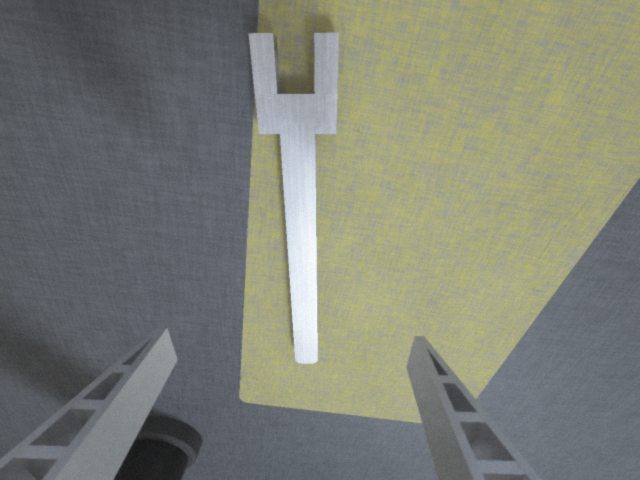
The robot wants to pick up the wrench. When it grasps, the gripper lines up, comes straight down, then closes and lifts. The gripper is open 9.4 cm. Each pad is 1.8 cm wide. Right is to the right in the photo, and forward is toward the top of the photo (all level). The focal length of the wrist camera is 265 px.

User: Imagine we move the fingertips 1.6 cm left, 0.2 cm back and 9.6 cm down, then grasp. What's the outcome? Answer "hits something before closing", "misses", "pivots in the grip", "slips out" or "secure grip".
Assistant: secure grip
